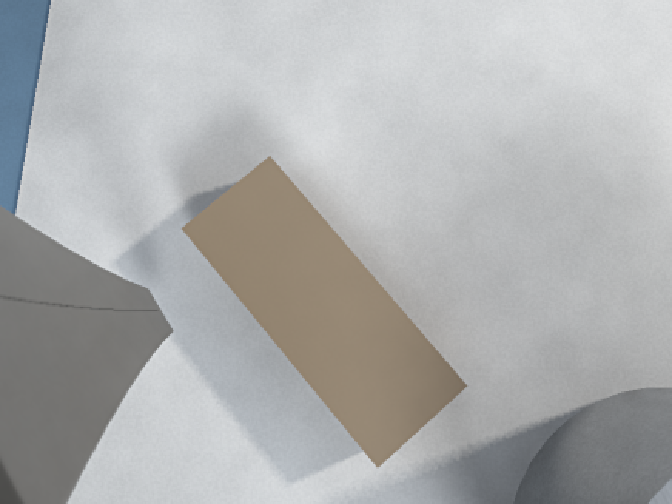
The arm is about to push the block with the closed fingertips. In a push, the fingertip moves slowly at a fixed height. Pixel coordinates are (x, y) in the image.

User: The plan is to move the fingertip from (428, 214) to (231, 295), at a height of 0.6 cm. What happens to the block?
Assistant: It slides, and turns counterclockwise by about 35° (seen from above).
